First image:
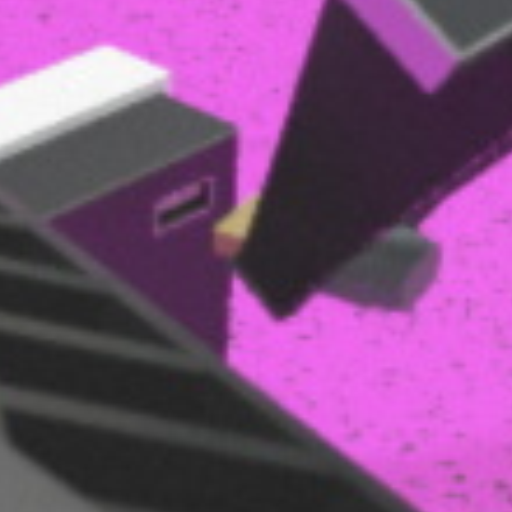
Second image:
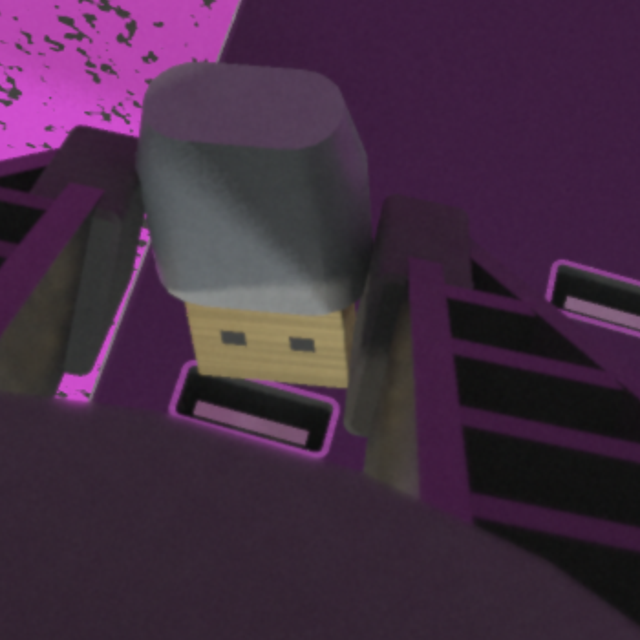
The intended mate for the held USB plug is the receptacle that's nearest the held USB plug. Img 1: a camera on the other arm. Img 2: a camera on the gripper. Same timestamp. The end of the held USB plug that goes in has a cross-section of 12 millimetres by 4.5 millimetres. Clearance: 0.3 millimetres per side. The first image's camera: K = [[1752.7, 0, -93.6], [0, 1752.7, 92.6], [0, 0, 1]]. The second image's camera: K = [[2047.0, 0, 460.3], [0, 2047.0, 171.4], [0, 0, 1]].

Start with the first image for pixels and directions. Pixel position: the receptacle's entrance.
(183,205)
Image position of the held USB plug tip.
(233,222)
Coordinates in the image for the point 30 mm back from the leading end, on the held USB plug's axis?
(420,277)
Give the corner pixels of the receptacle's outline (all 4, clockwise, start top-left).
(156,204), (211,178), (210,206), (155,233)
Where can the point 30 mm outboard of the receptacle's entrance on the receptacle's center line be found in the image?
(335,280)
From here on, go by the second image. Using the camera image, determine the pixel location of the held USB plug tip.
(279,359)
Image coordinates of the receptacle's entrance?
(254,409)
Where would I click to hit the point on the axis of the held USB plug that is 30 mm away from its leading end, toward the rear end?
(243,108)
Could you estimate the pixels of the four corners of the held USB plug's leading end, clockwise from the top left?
(209,328), (358,342), (350,390), (198,375)
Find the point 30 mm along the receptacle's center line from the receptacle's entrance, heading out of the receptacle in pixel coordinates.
(307,189)
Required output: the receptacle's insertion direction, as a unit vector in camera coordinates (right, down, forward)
[-0.20, 0.62, 0.76]
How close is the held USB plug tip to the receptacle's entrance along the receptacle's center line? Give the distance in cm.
1.1 cm
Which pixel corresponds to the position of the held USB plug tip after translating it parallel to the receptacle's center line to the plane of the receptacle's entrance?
(260,433)
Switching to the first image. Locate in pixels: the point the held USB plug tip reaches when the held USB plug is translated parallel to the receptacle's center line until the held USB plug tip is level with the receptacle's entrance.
(179,196)
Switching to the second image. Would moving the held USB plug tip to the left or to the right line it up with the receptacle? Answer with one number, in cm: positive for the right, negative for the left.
-0.1
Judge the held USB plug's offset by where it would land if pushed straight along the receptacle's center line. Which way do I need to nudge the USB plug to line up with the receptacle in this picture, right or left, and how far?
Left, 1 mm
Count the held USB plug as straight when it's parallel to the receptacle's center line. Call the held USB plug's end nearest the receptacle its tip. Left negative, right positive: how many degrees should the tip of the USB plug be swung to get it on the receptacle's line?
-12°
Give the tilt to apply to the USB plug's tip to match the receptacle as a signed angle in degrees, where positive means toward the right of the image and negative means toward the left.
-12°
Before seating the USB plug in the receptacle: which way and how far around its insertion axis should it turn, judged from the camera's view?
clockwise 4°
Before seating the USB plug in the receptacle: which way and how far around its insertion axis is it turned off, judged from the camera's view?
counterclockwise 4°
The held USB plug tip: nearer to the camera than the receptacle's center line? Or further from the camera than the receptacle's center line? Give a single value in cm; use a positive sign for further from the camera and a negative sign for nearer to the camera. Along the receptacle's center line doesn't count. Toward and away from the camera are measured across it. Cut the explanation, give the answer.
-0.2
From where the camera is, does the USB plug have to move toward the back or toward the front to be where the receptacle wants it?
back
